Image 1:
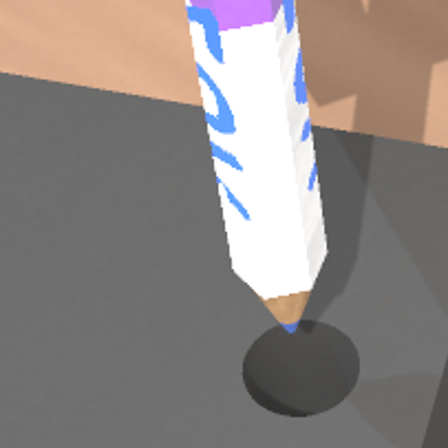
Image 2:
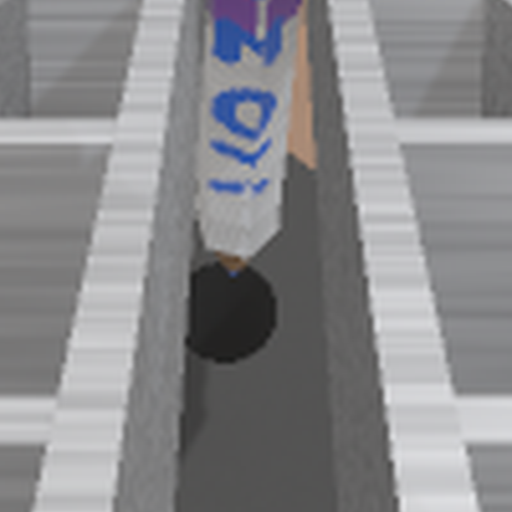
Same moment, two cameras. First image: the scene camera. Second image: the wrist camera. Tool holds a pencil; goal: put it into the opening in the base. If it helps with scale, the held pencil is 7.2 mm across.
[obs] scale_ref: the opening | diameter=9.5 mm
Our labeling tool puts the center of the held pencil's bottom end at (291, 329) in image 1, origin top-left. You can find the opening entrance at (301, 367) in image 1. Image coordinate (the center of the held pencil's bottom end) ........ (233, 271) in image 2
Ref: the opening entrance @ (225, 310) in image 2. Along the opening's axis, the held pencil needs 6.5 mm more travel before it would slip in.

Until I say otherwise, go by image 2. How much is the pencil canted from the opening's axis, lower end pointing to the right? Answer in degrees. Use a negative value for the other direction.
-2
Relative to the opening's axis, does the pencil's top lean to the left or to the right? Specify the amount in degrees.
2° right
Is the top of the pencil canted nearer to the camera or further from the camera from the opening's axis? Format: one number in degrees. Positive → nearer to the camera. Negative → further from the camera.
-1
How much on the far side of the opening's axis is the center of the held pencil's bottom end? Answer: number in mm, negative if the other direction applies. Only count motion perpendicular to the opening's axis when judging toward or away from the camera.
+0.5
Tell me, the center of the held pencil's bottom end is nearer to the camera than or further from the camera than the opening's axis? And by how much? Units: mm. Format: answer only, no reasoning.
0.5 mm further
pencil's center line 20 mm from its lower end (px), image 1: (267, 175)
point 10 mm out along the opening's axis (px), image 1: (294, 293)
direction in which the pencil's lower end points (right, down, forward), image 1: [-0.03, 0.65, 0.76]
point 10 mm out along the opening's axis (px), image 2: (224, 259)
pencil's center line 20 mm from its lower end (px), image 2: (240, 151)
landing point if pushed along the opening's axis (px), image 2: (233, 304)
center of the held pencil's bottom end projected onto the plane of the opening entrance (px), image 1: (295, 376)
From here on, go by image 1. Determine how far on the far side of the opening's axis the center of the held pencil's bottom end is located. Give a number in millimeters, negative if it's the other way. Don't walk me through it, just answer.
-0.8
